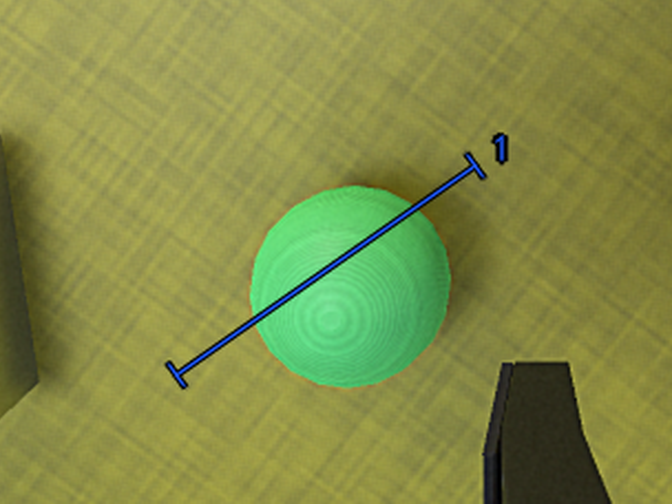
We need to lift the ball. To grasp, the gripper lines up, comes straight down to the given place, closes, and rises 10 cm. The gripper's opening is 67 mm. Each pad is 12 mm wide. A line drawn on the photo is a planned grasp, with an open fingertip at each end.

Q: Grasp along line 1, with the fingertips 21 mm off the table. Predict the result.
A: It's held firmly, and lifts cleanly.
